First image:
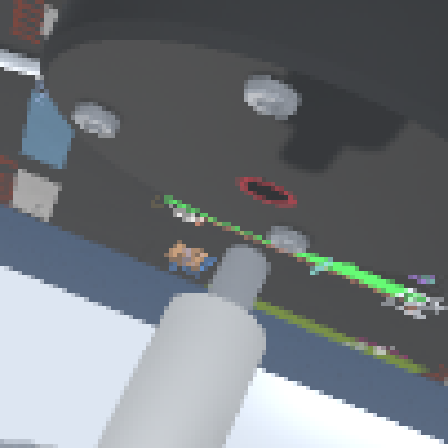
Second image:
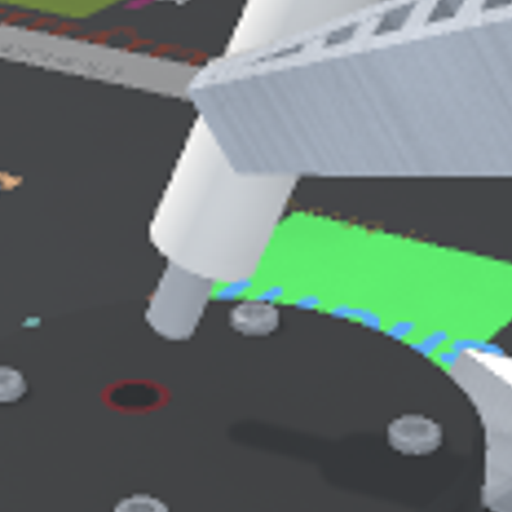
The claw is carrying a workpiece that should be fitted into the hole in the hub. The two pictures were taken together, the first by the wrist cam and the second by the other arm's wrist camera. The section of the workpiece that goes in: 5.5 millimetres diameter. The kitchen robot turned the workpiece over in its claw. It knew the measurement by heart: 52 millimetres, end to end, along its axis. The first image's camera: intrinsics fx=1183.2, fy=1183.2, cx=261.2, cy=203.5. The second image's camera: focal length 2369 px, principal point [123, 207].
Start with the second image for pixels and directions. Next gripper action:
Tilt the workpiece's rear end 21° to the left and 5° further from the camera, pivoting on its tip. Shift the workpiece 4 mm to the left and 2 mm further from the camera. Then slide it straight in.
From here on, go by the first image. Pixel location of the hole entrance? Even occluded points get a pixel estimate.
[267, 192]
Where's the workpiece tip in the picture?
[249, 256]
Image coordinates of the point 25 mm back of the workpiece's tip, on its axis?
[169, 428]
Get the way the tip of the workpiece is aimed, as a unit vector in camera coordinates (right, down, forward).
[0.34, -0.71, 0.61]
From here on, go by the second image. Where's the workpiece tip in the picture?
[166, 329]
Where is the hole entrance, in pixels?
[135, 396]
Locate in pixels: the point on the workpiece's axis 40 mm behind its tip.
[305, 19]
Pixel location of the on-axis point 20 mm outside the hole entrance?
[134, 235]
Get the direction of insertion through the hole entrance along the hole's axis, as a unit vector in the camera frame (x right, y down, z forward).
[0.01, 0.91, 0.41]
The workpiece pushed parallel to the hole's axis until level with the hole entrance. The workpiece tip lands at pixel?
[166, 406]
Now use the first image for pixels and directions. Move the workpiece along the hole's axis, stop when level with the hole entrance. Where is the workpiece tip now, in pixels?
[276, 184]
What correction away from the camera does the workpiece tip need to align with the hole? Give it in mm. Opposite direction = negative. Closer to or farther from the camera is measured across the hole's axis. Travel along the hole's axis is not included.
4
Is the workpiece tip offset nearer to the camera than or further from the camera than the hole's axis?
Nearer
